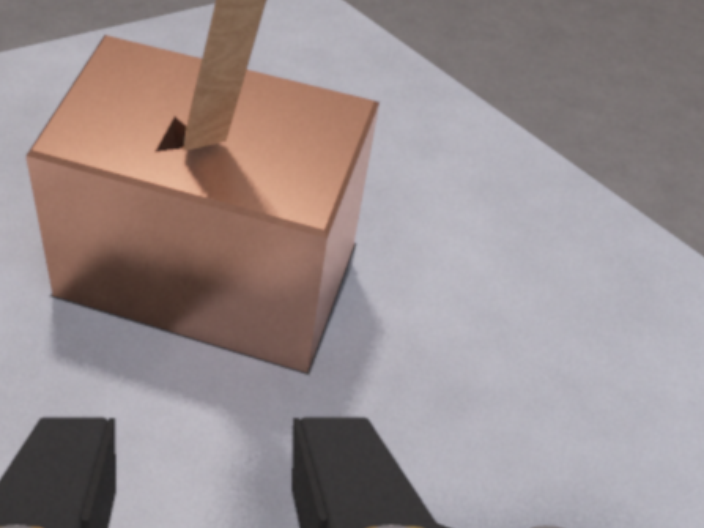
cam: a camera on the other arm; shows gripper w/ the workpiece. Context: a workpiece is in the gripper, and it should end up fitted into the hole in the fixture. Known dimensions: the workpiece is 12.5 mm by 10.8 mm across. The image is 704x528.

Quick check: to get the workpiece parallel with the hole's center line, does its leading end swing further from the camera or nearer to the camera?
Nearer

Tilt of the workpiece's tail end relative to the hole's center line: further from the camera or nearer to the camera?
Nearer

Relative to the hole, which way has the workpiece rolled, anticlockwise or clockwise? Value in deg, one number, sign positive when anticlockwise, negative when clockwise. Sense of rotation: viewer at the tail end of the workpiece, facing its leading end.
+15

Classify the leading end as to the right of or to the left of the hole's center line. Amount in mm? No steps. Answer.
5.2 mm right

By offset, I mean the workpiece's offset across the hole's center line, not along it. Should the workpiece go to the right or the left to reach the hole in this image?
The left

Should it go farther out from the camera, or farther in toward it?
Farther out from the camera, 2.3 mm.

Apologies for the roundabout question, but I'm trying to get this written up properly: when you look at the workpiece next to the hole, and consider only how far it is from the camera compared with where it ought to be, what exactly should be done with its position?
Move it farther from the camera

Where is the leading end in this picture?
(199, 136)

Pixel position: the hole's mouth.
(179, 137)

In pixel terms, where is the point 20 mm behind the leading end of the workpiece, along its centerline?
(213, 81)

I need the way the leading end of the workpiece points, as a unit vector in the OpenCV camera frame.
[-0.17, 0.54, 0.82]

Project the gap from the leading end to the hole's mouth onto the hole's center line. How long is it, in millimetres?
2.7 mm

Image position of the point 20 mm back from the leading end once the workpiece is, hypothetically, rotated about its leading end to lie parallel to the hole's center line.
(199, 77)

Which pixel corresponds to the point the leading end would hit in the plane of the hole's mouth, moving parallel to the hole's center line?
(199, 143)
